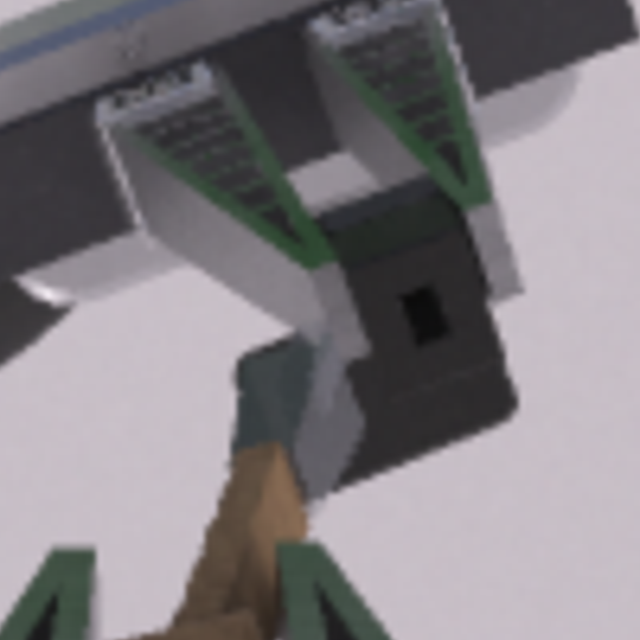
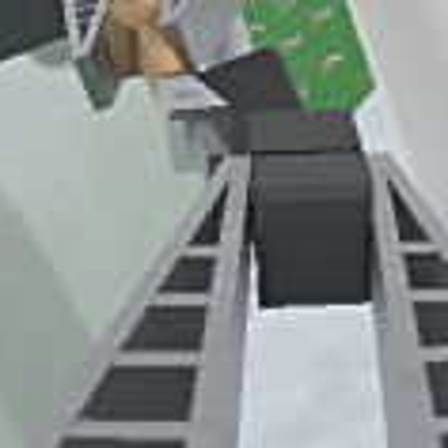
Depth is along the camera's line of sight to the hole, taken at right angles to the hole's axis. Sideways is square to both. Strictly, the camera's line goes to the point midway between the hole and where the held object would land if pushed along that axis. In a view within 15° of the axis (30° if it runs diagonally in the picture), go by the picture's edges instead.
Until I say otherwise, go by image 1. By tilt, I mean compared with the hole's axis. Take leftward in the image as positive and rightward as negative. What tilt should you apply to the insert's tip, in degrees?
11°

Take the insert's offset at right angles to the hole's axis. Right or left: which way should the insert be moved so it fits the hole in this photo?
right

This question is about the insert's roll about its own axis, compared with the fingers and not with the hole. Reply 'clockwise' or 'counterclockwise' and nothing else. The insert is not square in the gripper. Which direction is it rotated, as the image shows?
counterclockwise

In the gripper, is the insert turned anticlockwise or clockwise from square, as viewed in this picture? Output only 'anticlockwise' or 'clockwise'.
anticlockwise

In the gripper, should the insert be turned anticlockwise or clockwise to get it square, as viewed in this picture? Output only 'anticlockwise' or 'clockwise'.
clockwise
